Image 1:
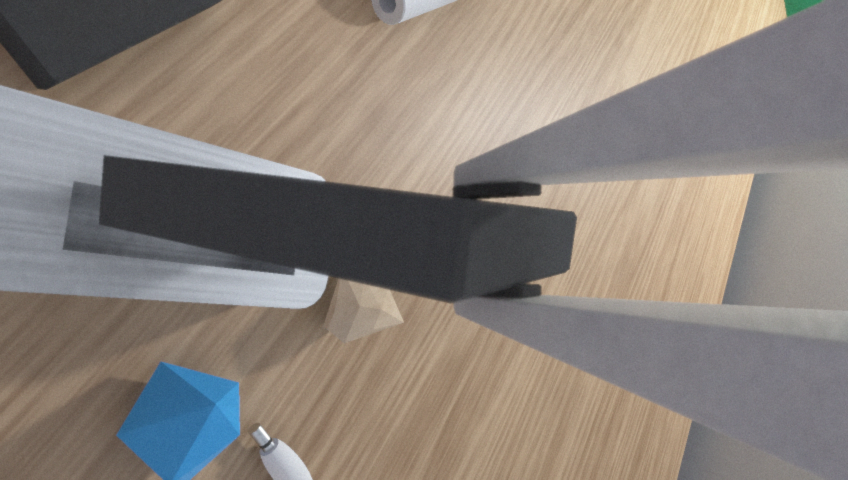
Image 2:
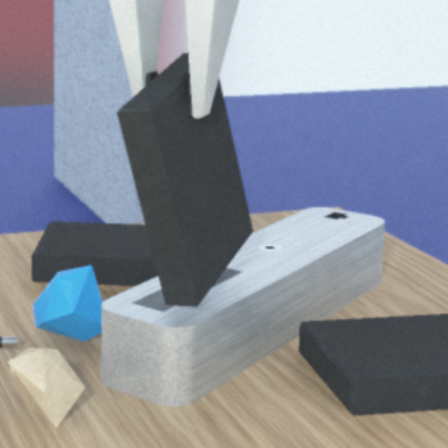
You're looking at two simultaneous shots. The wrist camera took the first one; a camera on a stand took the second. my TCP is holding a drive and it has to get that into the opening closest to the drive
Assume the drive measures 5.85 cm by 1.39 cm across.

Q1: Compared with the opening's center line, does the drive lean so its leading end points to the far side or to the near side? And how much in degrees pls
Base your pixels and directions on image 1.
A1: Near side, 13 degrees

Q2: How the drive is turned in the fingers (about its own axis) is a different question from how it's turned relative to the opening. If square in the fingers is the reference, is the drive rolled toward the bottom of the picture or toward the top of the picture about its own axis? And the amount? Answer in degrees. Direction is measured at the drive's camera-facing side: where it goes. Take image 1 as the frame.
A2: Down, 1 degree

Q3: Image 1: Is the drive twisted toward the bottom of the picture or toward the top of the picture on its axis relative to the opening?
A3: Down

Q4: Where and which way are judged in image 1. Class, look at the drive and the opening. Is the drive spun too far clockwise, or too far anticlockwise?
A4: anticlockwise

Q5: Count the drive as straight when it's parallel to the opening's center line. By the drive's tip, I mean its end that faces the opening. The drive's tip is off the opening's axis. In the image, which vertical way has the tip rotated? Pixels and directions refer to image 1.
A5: Up
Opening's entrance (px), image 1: [200, 235]
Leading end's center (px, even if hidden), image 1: [215, 196]
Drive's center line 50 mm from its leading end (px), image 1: [385, 223]
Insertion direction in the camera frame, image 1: [-0.74, 0.00, 0.68]
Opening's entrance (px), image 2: [189, 286]
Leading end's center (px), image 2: [211, 268]
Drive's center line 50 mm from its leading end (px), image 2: [184, 154]
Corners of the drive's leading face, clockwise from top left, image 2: [225, 235], [250, 235], [197, 306], [170, 305]
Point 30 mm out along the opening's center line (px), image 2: [191, 214]
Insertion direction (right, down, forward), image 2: [-0.01, 0.98, 0.18]
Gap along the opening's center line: 9.0 mm
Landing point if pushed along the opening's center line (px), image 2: [211, 290]
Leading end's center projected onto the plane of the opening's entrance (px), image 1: [198, 198]

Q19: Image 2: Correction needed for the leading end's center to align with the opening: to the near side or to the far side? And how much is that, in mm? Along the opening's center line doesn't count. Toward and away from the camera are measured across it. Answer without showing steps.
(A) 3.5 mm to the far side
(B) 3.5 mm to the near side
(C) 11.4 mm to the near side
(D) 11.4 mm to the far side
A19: A

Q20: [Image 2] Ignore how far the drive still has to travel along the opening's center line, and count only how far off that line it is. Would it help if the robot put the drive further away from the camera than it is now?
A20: Yes
